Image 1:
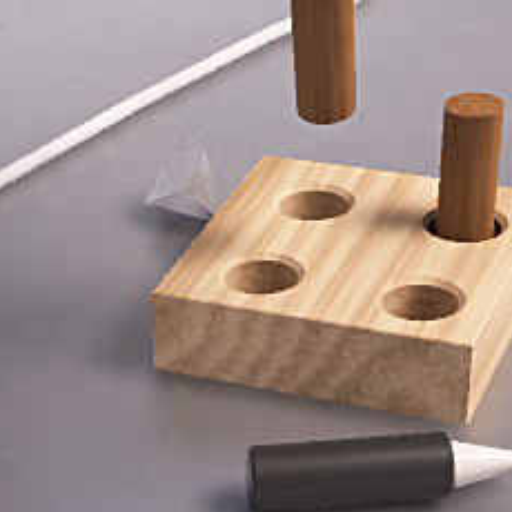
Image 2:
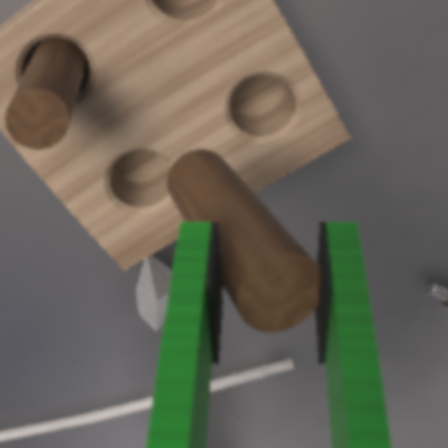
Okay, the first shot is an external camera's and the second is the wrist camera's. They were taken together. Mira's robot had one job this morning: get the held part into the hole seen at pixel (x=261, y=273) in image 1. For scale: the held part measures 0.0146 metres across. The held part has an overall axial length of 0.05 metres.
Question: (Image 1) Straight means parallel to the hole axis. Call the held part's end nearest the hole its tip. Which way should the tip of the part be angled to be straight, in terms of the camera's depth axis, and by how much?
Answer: Toward the camera, 11°
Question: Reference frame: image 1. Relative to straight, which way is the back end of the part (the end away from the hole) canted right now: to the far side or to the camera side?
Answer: Camera side
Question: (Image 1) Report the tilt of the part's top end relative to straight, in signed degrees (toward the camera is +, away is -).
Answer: +11°
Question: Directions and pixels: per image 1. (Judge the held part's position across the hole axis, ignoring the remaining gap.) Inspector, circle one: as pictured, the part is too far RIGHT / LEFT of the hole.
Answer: Right
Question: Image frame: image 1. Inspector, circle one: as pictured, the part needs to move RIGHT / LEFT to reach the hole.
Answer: Left
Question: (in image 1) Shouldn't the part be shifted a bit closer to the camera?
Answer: Yes
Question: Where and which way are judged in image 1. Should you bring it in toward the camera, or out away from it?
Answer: In toward the camera
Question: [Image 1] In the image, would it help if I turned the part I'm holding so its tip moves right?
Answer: No
